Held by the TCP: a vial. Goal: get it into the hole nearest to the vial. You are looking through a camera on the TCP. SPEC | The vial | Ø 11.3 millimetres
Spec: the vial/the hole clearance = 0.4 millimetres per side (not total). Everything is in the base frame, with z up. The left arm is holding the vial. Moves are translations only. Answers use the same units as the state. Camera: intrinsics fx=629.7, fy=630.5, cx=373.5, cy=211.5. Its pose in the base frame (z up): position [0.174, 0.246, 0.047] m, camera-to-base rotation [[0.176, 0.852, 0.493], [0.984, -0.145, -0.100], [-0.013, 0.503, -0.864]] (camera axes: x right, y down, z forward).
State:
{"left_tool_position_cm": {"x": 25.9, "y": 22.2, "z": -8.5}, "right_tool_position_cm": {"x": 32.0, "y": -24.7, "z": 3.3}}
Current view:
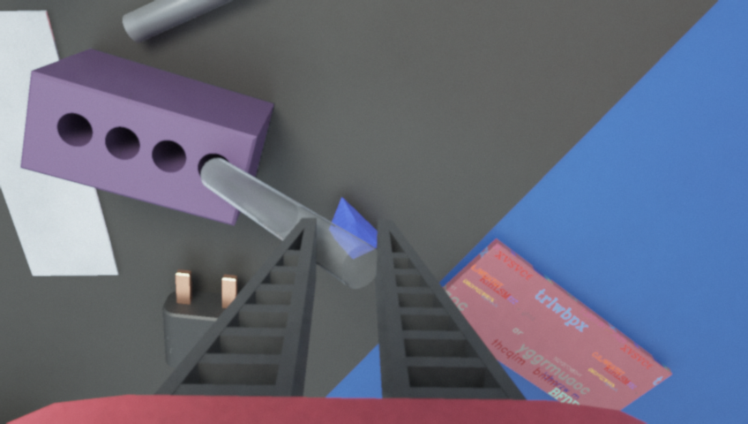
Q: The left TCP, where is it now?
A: {"x": 25.9, "y": 22.2, "z": -8.5}
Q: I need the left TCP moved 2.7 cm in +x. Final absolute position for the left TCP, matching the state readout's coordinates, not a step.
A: {"x": 28.6, "y": 22.2, "z": -8.5}
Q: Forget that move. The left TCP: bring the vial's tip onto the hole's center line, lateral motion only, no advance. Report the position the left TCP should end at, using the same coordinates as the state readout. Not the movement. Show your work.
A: Now at {"x": 25.9, "y": 22.2, "z": -8.5}
Move by {"x": 0.0, "y": -0.1, "z": 0.0}
x: 25.9 + 0.0 = 25.9
y: 22.2 - 0.1 = 22.1
z: -8.5 + 0.0 = -8.5
=> {"x": 25.9, "y": 22.1, "z": -8.5}
